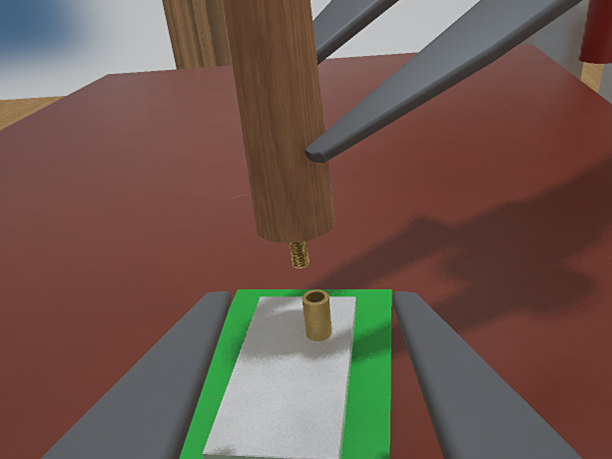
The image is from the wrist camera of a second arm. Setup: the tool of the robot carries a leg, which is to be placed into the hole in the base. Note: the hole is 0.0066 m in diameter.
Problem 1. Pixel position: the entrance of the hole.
[315, 296]
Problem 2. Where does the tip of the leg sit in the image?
[300, 264]
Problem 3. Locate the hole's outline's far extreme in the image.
[314, 291]
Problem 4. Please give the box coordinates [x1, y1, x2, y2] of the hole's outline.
[306, 291, 324, 301]
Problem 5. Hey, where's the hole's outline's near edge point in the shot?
[316, 301]
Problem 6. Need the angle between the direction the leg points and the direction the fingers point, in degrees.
66.6 degrees
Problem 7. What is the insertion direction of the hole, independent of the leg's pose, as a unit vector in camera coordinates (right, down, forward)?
[0.09, 0.84, 0.54]
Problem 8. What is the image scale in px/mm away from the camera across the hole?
1.6
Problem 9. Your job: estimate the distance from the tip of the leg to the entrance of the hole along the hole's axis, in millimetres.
10.8 mm
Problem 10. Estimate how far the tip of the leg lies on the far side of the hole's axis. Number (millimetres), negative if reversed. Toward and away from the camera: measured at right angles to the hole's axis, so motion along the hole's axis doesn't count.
+4.7
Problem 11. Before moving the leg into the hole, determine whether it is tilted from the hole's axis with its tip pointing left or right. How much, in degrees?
Right, 0.8 degrees
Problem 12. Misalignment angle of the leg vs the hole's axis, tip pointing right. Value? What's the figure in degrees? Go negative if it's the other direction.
+0.8
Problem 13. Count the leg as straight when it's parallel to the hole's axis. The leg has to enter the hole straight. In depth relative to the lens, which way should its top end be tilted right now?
Toward the lens
